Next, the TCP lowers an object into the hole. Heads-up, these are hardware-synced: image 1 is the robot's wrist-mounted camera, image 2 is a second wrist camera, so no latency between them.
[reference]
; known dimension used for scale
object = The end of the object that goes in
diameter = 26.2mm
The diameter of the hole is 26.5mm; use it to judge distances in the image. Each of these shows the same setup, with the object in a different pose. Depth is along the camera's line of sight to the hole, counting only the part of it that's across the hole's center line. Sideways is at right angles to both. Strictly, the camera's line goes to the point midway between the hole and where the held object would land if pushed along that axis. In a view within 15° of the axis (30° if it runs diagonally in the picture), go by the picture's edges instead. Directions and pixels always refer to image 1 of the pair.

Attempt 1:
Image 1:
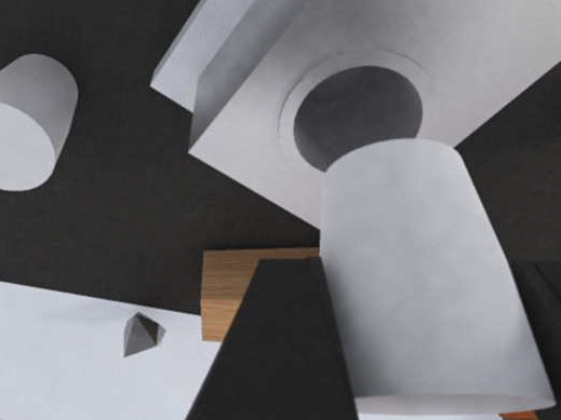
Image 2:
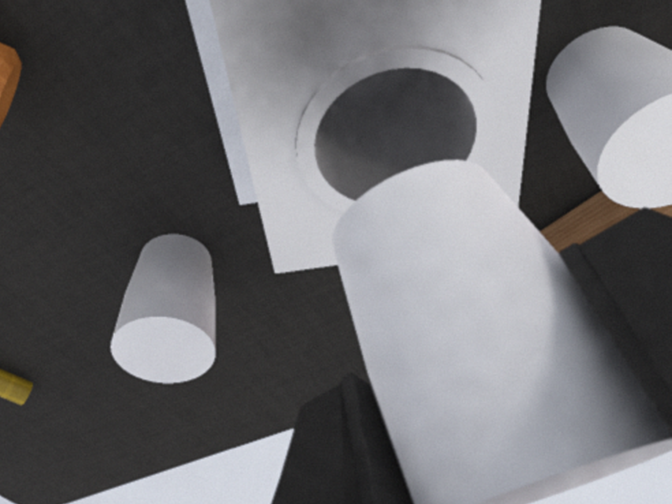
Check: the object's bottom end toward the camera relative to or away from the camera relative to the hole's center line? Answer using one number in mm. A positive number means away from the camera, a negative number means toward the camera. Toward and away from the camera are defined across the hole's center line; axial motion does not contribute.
-3.1
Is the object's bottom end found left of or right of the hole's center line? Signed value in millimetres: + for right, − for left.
1.9
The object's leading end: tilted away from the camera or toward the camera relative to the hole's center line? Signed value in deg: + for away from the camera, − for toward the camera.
-19
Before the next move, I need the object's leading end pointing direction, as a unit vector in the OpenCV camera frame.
[0.02, -0.88, 0.48]

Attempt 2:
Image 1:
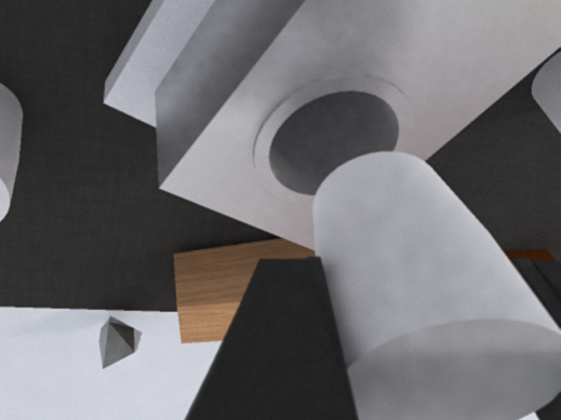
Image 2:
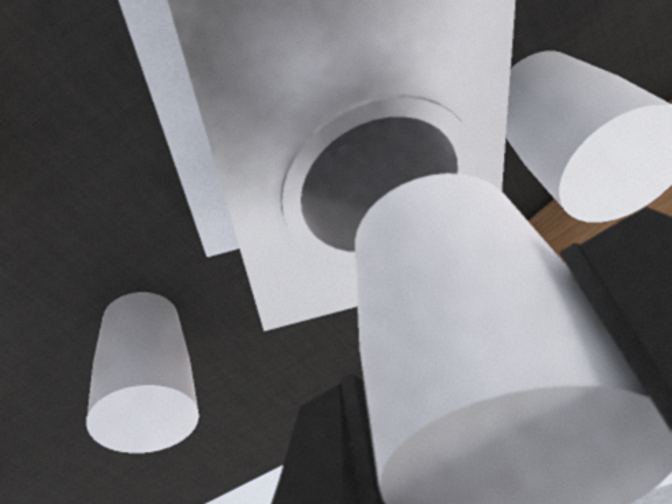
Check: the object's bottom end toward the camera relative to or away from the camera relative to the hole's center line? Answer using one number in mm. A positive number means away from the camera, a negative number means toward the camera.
1.7
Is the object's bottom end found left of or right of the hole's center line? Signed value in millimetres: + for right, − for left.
2.4
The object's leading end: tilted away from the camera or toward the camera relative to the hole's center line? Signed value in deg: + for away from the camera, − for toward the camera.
8
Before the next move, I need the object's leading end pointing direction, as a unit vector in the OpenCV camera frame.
[0.00, -0.63, 0.77]
